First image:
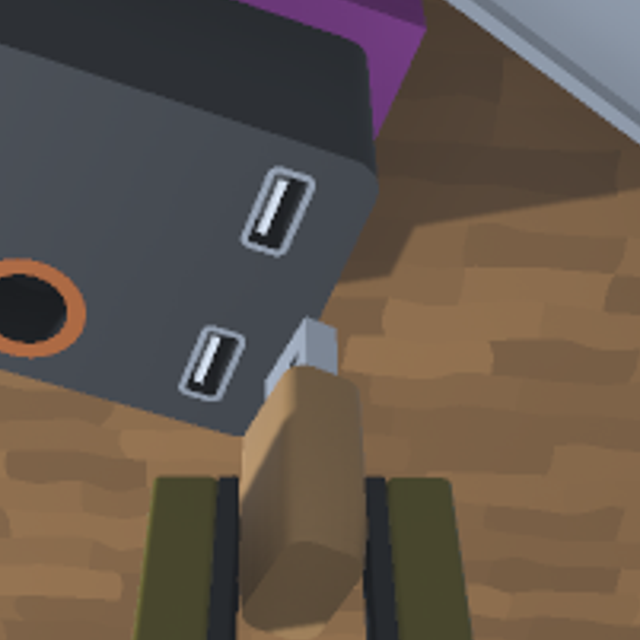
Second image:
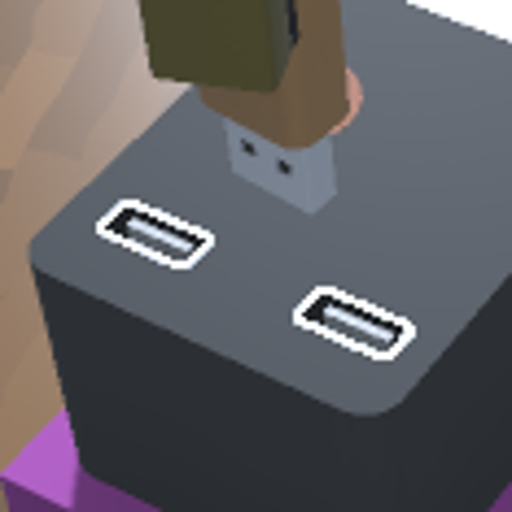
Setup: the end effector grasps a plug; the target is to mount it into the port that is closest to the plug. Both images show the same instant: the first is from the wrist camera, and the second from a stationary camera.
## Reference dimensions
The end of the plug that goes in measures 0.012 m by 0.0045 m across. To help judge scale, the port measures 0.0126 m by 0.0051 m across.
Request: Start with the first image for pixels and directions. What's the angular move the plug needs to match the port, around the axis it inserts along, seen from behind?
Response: 6 degrees counterclockwise

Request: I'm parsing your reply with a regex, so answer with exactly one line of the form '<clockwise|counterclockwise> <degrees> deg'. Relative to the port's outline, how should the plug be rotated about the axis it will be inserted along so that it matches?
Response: counterclockwise 6 deg

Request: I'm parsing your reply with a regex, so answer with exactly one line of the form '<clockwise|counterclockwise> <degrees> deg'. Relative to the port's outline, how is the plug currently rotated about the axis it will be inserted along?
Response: clockwise 6 deg

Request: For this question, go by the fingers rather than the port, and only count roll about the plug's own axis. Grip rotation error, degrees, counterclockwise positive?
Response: -26°

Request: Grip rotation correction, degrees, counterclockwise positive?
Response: +26°

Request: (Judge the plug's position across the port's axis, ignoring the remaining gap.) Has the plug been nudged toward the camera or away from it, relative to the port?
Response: Away from it

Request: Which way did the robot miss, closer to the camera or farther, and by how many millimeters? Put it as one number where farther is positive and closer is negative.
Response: +5.4 mm

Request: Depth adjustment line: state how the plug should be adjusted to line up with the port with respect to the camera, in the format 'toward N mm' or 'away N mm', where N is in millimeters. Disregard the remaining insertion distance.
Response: toward 5.4 mm

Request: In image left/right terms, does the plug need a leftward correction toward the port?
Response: Yes

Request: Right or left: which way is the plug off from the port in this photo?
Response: It's off to the right.
